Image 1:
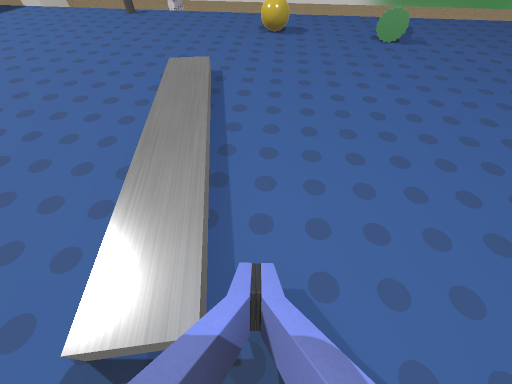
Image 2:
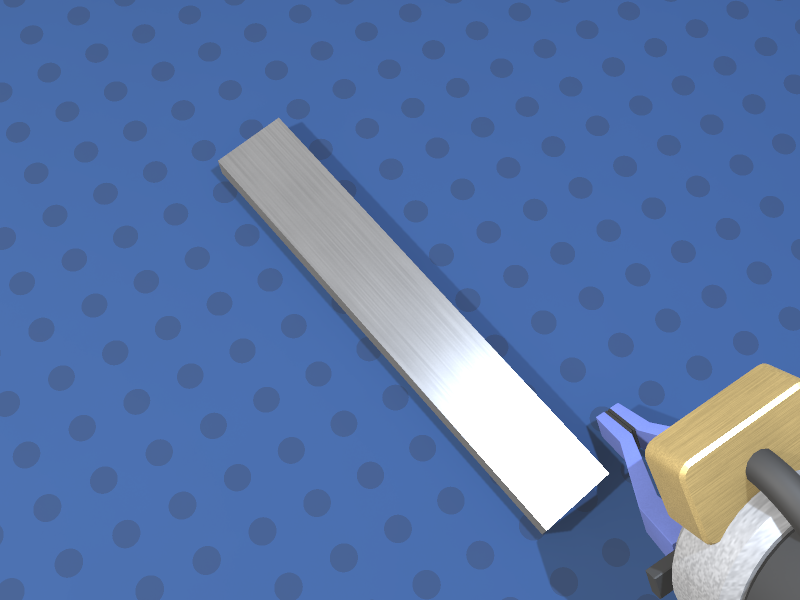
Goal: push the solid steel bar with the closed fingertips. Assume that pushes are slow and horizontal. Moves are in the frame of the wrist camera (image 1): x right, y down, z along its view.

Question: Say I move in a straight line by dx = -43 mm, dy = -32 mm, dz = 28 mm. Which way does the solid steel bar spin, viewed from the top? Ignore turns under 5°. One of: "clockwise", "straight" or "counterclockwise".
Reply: clockwise

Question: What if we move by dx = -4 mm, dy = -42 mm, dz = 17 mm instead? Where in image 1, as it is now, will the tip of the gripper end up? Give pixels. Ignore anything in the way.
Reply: (248, 174)

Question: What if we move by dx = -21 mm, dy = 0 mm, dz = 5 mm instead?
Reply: (205, 274)
